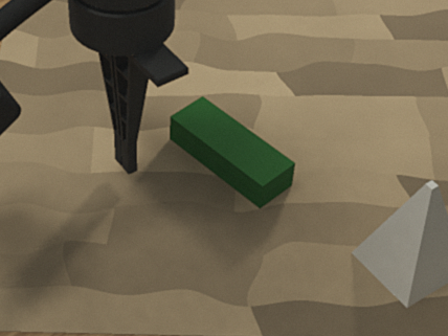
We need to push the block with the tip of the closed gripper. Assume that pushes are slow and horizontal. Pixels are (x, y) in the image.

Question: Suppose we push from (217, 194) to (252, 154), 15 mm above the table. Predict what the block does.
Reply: It slides, and turns counterclockwise by about 25° (seen from above).
